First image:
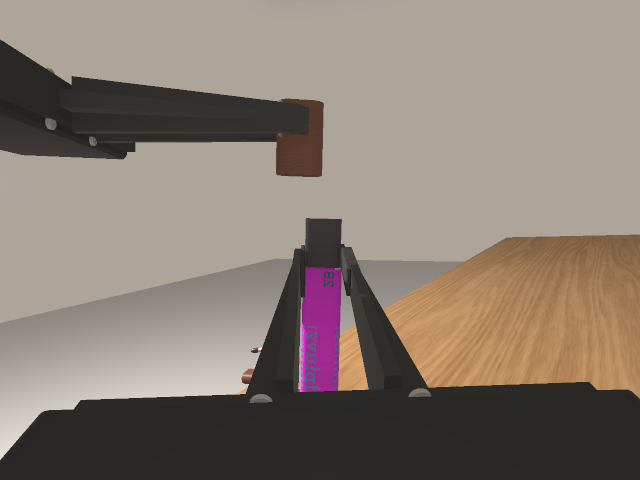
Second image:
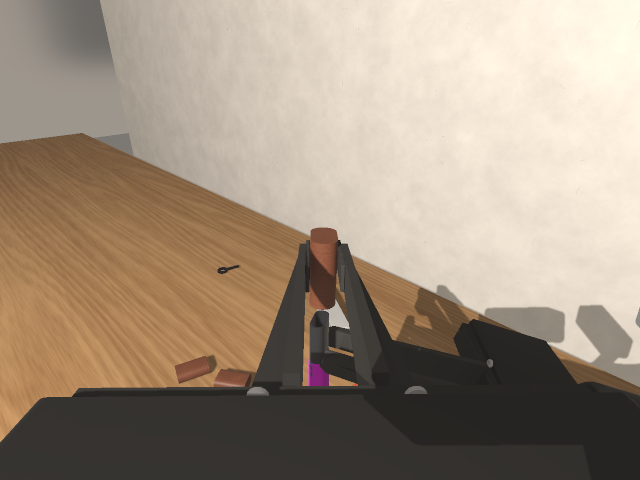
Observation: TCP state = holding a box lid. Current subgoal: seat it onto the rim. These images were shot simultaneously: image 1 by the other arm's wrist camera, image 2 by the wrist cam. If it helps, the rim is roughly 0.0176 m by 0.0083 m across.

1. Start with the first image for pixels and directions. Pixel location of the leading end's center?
x=299, y=175
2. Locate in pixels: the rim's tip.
x=323, y=218
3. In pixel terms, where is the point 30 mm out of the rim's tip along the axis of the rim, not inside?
x=325, y=156
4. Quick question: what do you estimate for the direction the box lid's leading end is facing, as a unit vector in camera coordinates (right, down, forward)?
[-0.02, 1.00, 0.08]
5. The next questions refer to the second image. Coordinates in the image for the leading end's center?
x=322, y=298
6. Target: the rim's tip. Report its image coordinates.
x=319, y=318
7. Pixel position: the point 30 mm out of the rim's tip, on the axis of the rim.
x=320, y=269
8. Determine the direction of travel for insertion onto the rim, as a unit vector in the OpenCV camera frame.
[-0.01, 0.93, 0.36]
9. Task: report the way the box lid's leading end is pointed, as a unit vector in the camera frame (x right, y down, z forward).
[-0.02, 0.93, 0.36]
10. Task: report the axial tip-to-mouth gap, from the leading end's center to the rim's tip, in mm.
20.2 mm
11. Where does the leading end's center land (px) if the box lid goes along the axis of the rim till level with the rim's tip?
x=321, y=332
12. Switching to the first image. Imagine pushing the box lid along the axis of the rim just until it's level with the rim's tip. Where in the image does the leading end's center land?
x=298, y=218
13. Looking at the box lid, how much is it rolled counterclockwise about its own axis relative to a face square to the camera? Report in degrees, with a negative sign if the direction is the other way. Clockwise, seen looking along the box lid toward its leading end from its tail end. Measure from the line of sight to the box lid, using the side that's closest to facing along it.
4
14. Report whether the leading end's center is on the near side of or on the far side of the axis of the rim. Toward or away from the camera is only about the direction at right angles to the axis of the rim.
near side
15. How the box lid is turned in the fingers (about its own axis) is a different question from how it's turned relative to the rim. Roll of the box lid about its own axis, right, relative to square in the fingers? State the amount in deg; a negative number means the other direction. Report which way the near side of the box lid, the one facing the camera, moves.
0
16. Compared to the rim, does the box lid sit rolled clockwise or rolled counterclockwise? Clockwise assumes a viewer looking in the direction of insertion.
counterclockwise
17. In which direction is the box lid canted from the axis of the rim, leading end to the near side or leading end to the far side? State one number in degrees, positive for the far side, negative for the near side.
1
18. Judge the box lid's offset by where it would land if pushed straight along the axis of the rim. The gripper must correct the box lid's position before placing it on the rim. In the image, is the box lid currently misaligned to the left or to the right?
To the left
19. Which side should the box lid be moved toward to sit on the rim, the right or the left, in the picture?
right
